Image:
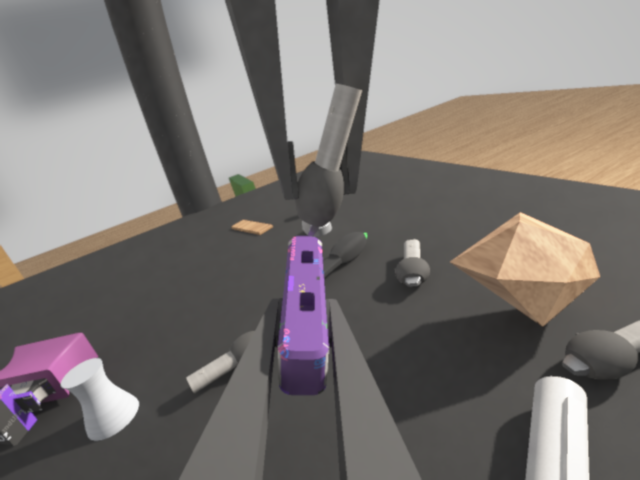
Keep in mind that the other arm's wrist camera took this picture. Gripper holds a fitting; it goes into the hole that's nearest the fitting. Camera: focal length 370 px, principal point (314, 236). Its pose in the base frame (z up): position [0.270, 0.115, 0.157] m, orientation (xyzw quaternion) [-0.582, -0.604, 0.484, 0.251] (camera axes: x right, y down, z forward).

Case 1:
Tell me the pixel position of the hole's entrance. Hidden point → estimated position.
(307, 256)

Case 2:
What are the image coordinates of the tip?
(307, 232)

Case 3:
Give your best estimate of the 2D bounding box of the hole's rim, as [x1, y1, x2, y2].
[300, 250, 313, 263]

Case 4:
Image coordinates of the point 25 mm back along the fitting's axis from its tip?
(324, 173)

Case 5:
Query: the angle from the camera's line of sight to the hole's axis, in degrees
60°

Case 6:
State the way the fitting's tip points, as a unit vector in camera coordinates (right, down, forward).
[-0.26, 0.90, 0.34]

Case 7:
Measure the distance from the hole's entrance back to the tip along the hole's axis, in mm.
11.6 mm

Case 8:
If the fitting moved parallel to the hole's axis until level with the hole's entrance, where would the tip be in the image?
(307, 256)

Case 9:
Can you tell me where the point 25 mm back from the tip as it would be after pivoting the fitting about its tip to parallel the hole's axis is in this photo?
(309, 173)

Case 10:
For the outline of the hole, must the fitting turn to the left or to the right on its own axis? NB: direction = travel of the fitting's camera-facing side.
Left

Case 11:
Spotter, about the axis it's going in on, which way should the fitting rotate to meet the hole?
Clockwise

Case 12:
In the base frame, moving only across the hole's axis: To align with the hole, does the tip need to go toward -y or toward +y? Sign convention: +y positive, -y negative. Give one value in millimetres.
-0.1

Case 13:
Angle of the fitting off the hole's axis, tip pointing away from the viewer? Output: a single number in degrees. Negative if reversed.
-5

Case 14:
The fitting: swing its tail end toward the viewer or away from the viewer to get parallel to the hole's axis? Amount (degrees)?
Toward, 5°

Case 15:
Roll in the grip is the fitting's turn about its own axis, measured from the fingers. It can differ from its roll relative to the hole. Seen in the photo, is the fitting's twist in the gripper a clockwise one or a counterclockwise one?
It's a counterclockwise twist.

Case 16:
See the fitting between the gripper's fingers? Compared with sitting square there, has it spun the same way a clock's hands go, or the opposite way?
It has spun the opposite way to a clock's hands, by 11°.

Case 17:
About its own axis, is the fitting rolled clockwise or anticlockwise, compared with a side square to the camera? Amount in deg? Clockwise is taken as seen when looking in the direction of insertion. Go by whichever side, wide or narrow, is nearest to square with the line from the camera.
Anticlockwise, 27°

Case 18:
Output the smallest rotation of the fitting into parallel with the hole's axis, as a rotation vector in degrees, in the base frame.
[12, 8, -2]

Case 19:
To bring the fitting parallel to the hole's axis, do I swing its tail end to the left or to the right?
Left

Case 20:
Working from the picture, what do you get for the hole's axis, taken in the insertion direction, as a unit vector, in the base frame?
[0.03, -0.28, -0.96]

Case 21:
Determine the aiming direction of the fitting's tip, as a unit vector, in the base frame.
[0.17, -0.48, -0.86]
